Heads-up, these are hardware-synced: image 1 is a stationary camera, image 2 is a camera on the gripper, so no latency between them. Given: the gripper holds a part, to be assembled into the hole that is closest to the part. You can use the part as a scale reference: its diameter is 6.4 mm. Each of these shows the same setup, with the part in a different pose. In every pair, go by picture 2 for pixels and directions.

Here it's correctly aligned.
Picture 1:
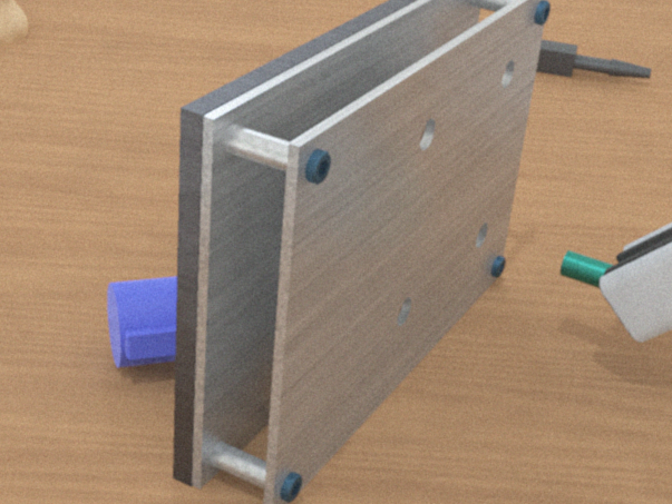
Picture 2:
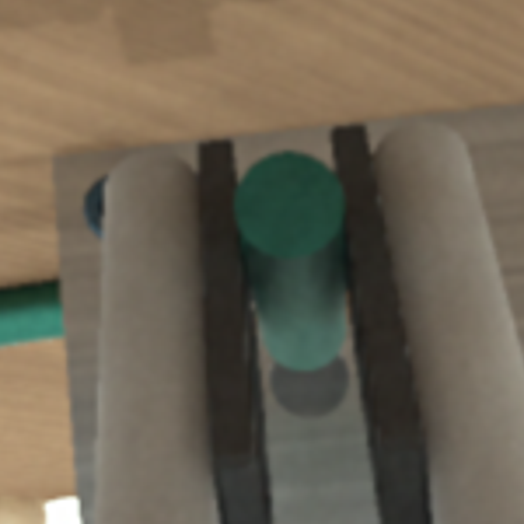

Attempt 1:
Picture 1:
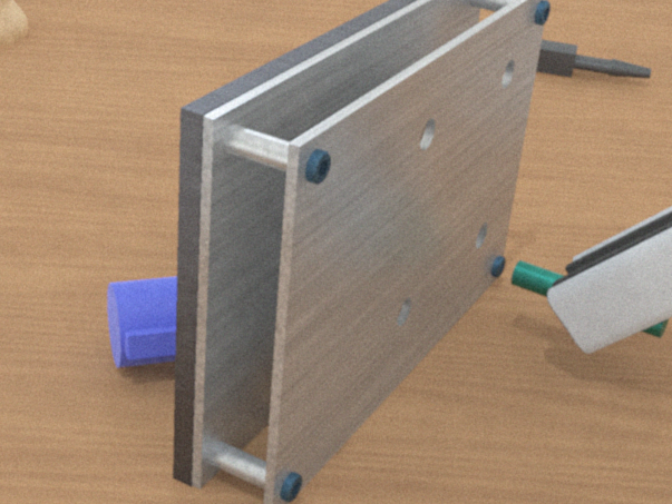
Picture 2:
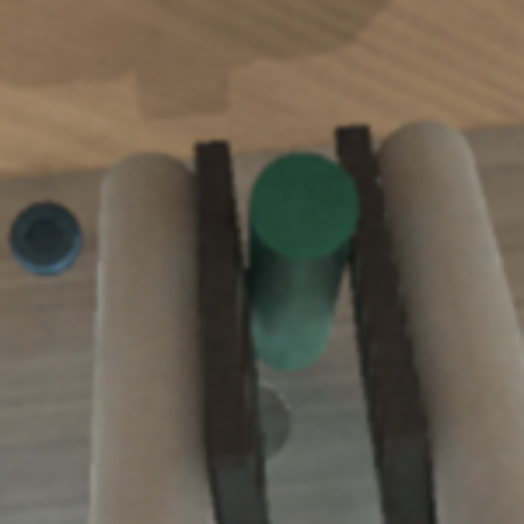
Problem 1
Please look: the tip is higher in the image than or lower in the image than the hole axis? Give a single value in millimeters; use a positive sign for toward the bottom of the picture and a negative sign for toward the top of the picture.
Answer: -5.1
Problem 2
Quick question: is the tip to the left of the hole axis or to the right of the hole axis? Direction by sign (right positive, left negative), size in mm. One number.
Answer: 3.2
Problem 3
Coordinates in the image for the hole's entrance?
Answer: (247, 421)
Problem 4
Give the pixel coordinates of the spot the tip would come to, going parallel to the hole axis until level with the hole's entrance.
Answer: (287, 355)
